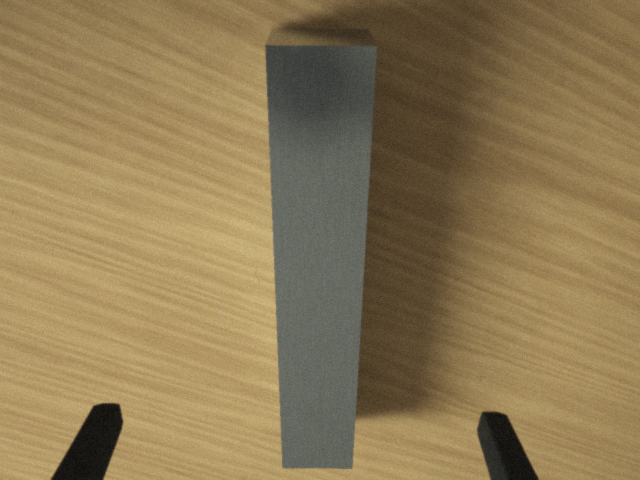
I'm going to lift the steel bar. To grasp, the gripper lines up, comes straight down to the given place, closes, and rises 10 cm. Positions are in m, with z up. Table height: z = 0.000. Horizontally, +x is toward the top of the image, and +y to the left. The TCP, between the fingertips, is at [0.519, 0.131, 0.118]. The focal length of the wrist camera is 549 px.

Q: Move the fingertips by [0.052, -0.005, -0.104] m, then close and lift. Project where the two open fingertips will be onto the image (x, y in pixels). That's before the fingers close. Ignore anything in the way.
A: [202, 65] and [437, 74]

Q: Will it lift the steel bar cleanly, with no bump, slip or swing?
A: No.
